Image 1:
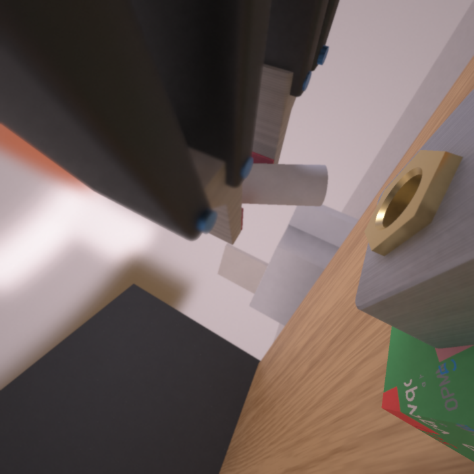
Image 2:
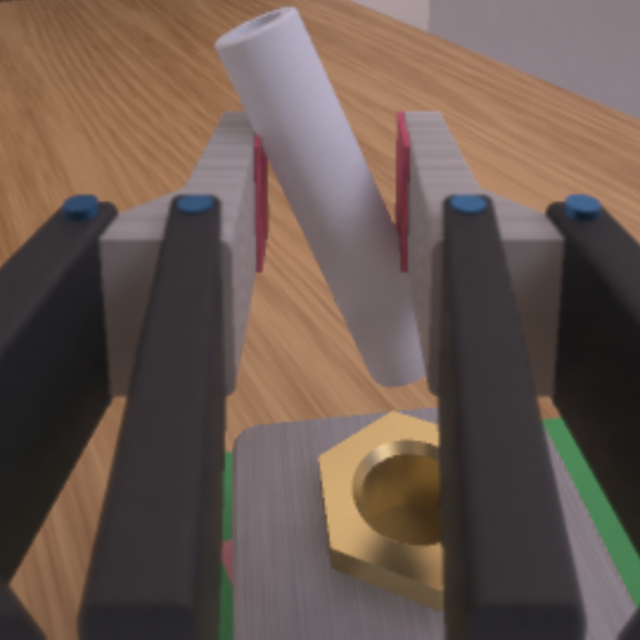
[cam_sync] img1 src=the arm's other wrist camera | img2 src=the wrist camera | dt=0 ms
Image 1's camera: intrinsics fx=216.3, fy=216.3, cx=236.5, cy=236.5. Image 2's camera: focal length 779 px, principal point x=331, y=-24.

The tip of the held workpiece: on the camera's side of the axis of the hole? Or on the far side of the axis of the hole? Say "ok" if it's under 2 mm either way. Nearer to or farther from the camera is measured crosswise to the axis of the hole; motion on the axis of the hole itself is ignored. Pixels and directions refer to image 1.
Far side
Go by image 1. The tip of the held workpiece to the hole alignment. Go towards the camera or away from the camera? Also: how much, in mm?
3 mm towards
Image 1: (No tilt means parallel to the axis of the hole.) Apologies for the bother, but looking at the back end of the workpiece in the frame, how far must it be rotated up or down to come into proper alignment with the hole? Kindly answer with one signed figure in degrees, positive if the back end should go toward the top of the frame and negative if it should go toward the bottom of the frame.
+19°
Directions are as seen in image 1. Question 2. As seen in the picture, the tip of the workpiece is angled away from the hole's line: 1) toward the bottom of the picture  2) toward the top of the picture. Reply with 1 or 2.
2
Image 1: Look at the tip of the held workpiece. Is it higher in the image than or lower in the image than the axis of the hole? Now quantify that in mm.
5 mm lower
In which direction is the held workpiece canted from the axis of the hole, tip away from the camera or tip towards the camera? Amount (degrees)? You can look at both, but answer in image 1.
15° away
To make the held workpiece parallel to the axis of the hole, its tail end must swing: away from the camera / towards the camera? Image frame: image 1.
Away
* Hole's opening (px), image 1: x=396, y=200
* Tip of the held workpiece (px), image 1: x=321, y=186
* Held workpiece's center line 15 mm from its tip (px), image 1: x=280, y=184
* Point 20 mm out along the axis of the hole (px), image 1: x=337, y=177
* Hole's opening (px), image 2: x=413, y=489
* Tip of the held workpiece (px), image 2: x=407, y=355
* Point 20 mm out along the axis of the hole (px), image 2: x=415, y=394
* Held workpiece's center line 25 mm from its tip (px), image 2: x=352, y=236
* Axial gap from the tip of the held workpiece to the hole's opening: 23 mm
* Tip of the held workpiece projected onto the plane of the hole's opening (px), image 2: x=405, y=463
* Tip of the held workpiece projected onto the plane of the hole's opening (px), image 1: x=385, y=211
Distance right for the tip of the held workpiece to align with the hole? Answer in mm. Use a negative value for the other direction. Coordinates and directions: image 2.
2
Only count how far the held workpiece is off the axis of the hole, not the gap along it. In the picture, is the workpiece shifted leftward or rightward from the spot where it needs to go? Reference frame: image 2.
It's shifted leftward.
